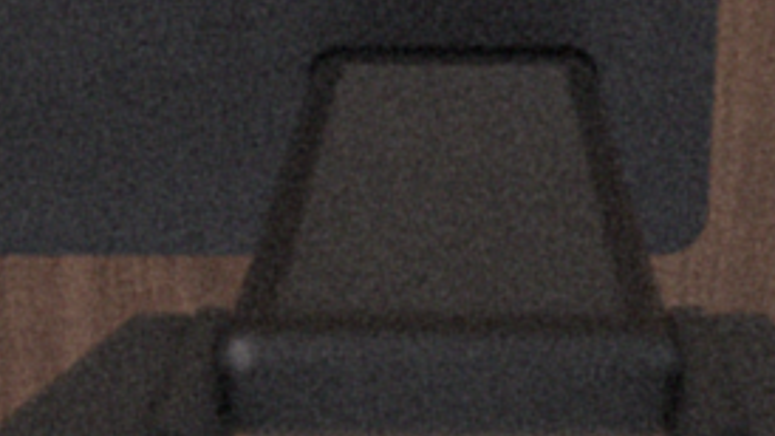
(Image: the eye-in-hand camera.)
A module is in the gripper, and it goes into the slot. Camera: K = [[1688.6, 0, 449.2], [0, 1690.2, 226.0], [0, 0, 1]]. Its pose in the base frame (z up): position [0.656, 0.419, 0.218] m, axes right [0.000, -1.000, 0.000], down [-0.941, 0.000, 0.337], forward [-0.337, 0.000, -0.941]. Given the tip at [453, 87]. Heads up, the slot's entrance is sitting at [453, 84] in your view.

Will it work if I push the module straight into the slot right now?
Yes. It's lined up and straight, so guide it straight in.
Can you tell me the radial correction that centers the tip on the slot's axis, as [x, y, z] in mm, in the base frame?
[0.0, 0.0, 0.0]
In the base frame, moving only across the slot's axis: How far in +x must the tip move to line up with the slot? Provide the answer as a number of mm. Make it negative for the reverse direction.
0
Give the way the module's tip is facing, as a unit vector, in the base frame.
[0.00, -0.01, -1.00]
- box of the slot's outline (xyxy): [307, 45, 599, 122]
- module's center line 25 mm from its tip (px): [452, 155]
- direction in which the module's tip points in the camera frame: [0.01, -0.33, 0.94]
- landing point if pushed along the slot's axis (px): [453, 84]
